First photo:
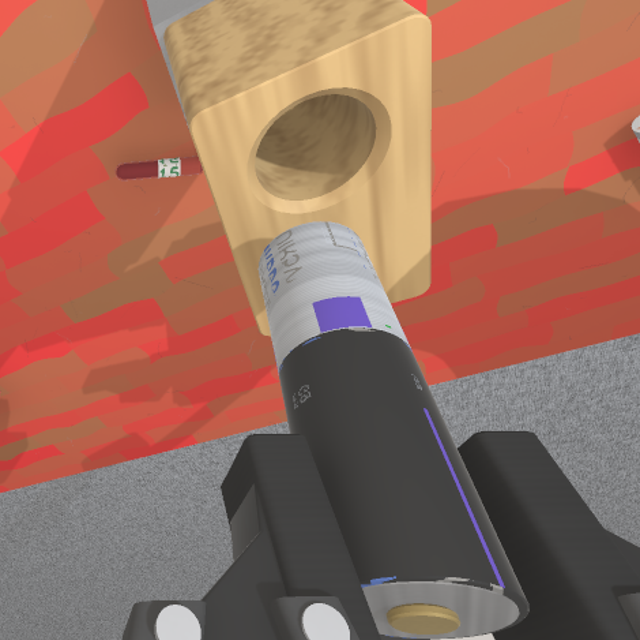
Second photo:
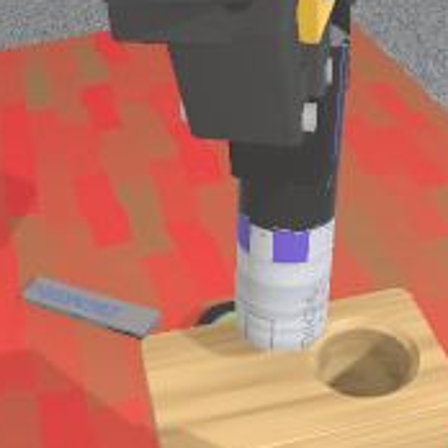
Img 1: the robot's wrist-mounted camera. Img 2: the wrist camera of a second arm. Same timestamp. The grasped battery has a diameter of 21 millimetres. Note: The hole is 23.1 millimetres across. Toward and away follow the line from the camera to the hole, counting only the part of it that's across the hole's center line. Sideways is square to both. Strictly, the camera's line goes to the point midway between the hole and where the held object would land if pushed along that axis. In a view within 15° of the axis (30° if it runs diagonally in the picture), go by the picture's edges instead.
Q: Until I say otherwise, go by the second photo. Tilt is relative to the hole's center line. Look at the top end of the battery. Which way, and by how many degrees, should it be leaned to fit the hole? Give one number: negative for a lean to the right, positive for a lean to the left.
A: +3°
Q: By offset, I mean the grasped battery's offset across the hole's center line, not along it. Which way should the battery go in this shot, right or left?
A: It should go right.
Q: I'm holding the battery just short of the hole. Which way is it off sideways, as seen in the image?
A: Left.
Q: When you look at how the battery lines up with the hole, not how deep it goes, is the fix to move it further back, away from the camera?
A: No
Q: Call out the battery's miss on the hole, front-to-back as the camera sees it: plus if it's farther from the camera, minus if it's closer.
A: +1 mm
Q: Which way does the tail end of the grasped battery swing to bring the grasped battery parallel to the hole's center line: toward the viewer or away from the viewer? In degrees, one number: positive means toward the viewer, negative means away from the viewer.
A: +6
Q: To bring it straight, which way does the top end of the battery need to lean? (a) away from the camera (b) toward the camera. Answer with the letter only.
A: b
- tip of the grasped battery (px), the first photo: (309, 261)
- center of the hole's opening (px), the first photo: (316, 156)
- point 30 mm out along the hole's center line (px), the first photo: (373, 248)
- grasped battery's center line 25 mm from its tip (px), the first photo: (335, 344)
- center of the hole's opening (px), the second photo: (363, 355)
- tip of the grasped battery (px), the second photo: (280, 323)
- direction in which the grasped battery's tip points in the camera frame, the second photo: [-0.06, 0.86, 0.51]
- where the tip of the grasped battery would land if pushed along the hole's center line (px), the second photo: (281, 352)
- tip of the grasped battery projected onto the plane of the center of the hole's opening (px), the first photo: (297, 235)
